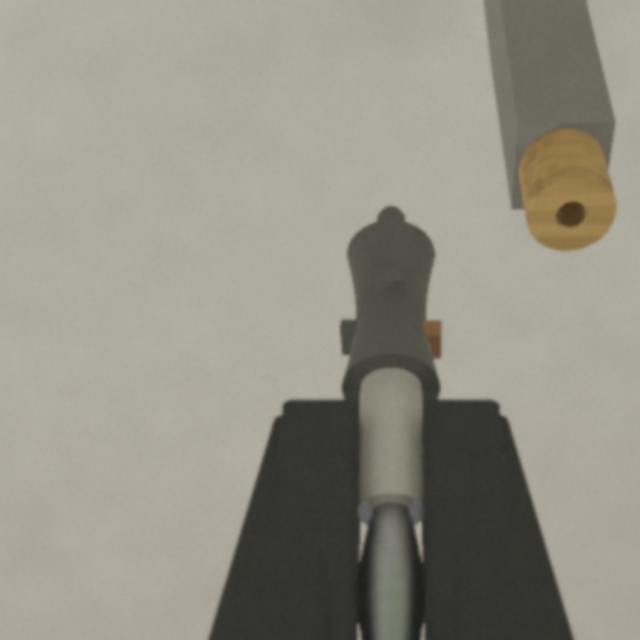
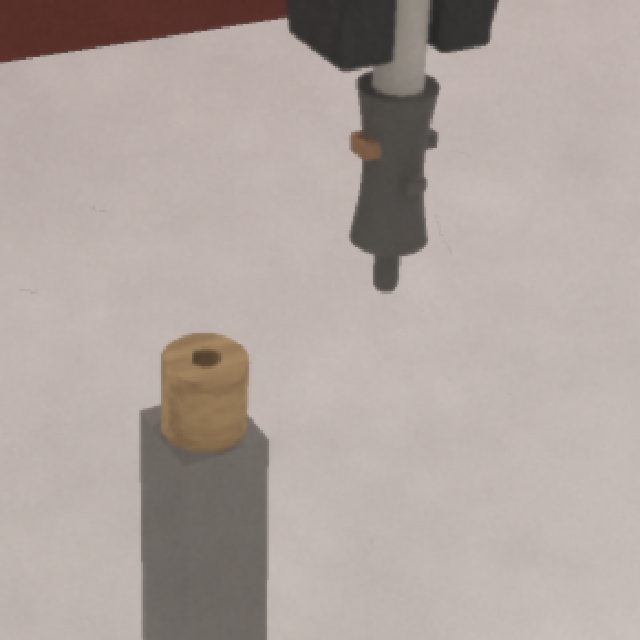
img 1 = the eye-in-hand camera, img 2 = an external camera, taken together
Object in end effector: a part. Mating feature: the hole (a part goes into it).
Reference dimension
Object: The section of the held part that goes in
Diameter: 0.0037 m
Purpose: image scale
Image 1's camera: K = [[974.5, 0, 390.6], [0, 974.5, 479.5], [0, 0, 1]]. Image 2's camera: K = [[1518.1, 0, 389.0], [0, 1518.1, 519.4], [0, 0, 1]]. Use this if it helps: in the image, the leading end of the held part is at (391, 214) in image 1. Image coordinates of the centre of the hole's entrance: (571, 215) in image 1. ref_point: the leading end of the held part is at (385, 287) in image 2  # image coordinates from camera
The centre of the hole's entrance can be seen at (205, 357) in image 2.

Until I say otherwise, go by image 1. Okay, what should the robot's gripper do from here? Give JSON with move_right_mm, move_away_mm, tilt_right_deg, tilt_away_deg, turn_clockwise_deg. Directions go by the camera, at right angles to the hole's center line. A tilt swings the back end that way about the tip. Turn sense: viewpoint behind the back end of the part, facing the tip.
{"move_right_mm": 23.6, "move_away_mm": 10.0, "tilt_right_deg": 1, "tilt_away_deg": -5, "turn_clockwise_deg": 0}
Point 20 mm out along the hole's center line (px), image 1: (591, 306)
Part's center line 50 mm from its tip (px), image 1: (391, 543)
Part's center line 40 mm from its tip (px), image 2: (403, 7)
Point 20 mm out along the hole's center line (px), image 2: (208, 235)
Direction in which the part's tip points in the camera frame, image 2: [-0.06, 0.78, 0.63]
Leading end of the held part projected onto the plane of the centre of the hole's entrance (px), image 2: (379, 338)
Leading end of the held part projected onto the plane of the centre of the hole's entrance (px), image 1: (391, 176)

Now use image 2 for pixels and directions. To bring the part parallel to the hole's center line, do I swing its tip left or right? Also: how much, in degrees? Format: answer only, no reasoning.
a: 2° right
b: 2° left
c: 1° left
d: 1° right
b
